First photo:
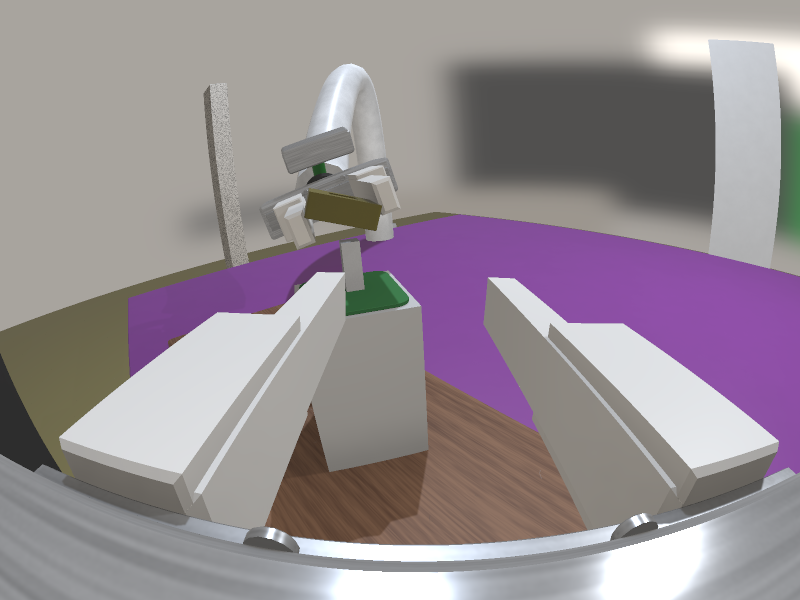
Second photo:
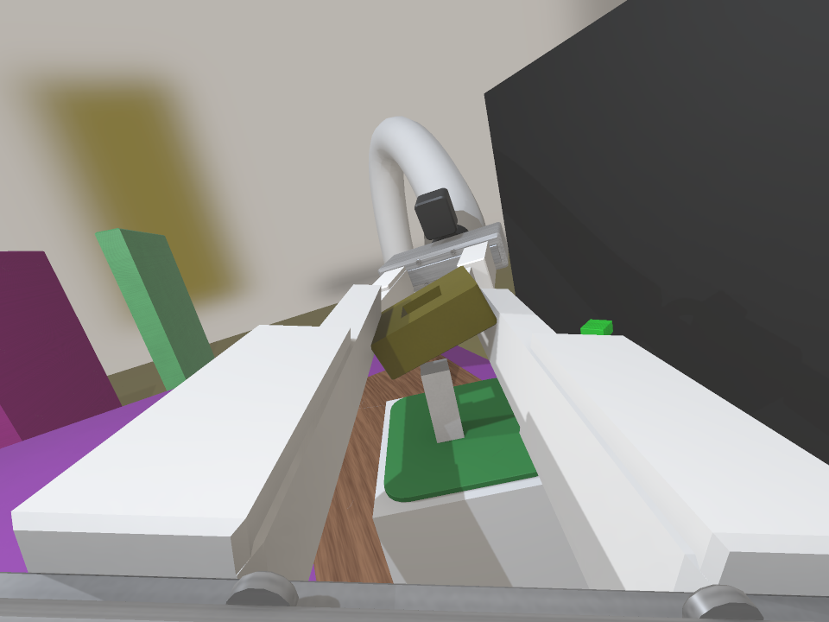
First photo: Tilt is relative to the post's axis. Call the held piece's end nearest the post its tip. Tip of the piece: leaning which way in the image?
Left
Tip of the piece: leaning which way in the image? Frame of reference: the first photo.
Left
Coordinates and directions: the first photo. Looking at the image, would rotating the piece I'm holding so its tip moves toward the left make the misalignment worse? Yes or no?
Yes
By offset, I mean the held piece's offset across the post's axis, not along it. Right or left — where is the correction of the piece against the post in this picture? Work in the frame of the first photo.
Right
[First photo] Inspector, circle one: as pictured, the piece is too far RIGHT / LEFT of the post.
Left
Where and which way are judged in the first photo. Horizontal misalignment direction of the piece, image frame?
left
